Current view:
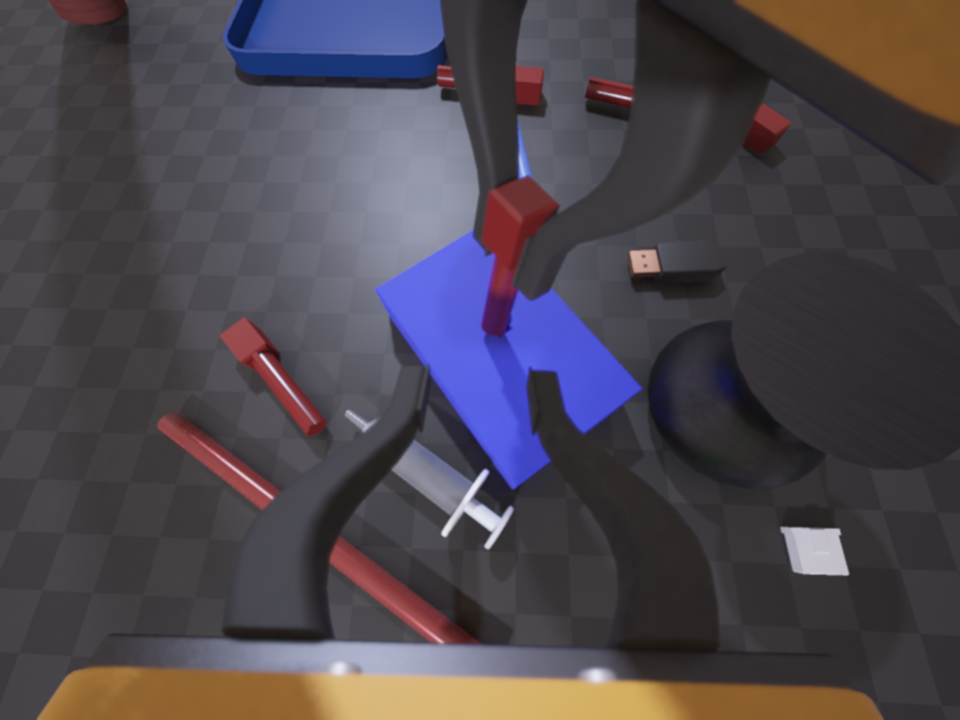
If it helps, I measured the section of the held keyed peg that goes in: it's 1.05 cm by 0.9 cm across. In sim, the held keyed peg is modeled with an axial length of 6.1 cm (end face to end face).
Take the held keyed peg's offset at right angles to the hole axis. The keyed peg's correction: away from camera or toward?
Away from the camera.
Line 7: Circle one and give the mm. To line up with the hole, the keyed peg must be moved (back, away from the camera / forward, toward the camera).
Back, away from the camera, 4.9 mm
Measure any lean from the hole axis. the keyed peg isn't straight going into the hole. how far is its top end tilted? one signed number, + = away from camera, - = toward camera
+6.2°
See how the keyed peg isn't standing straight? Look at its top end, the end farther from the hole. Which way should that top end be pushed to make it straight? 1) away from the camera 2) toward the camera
2
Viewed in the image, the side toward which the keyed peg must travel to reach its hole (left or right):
Right
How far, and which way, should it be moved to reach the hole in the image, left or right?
2.3 mm right
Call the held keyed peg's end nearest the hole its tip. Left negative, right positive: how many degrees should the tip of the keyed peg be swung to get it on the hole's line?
7.6°
